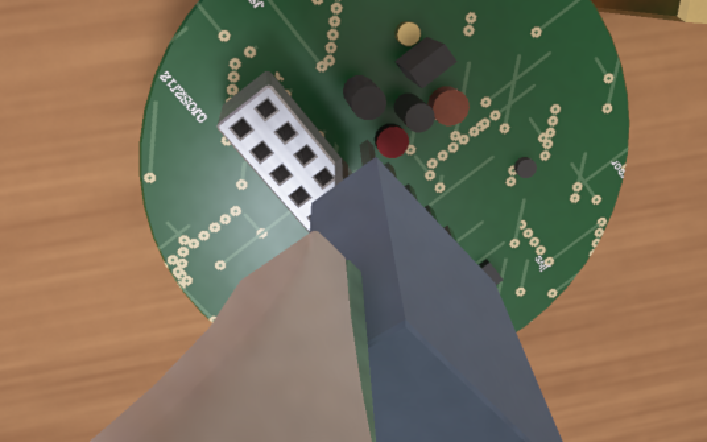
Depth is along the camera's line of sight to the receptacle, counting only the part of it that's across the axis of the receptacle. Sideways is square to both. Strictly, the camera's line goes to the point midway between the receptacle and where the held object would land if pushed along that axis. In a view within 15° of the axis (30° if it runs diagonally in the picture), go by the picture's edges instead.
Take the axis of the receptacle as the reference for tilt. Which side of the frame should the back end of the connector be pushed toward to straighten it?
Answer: Right

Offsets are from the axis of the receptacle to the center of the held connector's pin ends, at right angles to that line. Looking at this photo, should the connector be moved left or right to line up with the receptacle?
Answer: It should be moved left.

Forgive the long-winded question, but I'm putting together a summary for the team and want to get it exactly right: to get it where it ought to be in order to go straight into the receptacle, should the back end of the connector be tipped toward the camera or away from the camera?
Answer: Toward

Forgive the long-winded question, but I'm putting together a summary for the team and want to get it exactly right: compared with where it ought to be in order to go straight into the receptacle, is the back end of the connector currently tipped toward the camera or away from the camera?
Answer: Away

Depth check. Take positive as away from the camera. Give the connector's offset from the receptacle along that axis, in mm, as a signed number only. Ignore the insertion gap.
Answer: +9.7

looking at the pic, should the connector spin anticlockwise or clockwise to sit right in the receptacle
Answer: clockwise

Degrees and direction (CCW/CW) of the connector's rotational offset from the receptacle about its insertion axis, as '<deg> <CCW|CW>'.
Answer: 4 CCW

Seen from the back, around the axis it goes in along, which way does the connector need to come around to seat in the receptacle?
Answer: Clockwise
